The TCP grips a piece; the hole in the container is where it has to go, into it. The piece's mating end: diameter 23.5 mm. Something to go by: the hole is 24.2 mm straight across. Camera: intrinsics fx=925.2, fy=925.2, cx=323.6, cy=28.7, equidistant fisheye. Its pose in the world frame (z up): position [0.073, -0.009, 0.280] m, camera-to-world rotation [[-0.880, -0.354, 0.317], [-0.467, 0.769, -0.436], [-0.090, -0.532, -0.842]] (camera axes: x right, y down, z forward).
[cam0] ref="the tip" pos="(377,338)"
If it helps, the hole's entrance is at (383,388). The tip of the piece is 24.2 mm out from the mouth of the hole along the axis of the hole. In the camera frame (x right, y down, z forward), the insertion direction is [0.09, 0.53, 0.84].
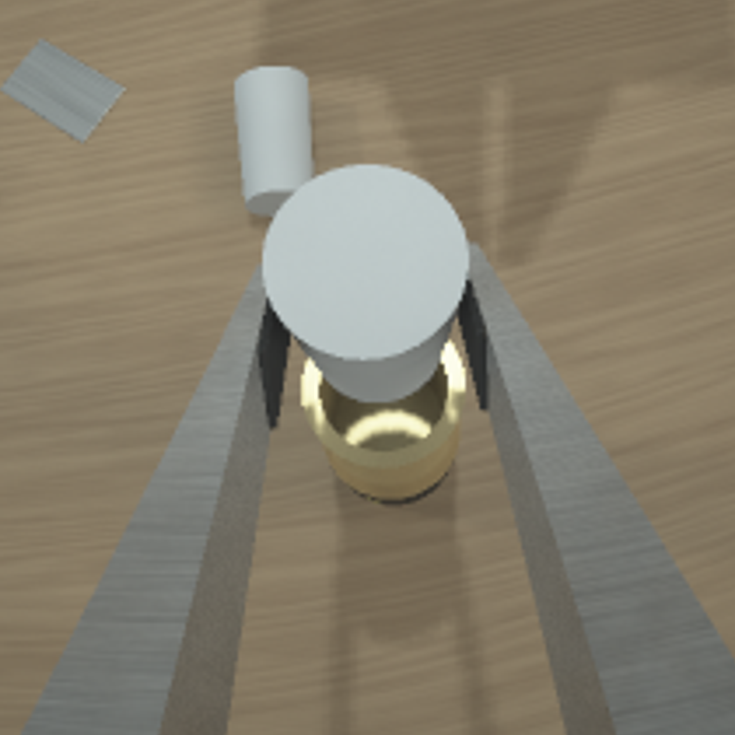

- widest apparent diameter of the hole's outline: 130 px
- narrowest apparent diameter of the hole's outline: 124 px
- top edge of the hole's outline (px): (382,326)
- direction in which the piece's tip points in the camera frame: [0.09, 0.53, 0.84]
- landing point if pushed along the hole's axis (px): (382,367)
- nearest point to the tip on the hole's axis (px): (379,362)
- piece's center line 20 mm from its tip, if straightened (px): (372,307)

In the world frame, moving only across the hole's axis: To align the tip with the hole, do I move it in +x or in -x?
-x

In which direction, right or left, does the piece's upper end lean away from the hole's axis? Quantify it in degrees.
0°

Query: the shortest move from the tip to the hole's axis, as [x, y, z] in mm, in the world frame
[-2.1, 3.6, 0.0]

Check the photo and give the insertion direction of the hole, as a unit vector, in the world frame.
[0.00, 0.00, -1.00]

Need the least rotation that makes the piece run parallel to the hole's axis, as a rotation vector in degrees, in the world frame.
[0, 0, 0]

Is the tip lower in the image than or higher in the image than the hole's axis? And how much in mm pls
4 mm higher

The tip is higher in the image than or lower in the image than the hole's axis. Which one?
higher
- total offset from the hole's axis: 4 mm
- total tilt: 0°
